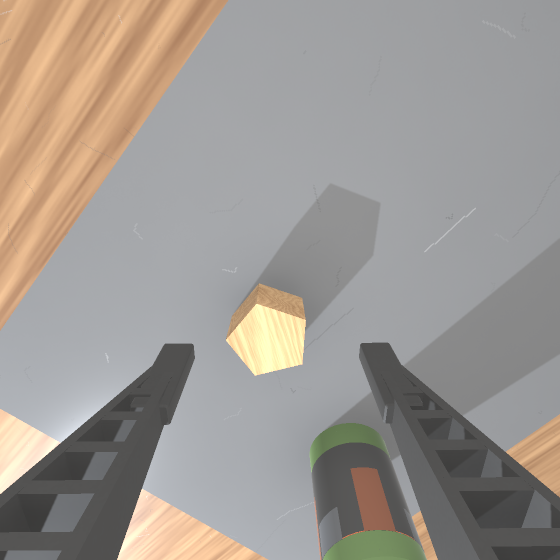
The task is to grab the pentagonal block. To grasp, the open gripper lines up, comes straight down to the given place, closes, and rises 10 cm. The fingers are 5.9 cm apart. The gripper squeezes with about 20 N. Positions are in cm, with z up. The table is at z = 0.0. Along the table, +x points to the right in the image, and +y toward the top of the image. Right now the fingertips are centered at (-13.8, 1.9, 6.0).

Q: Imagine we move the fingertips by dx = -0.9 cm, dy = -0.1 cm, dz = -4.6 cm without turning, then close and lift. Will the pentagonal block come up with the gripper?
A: No.

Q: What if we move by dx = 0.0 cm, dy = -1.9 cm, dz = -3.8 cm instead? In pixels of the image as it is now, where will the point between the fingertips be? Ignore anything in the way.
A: (276, 342)

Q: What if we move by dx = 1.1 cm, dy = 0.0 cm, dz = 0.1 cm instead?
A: (308, 352)
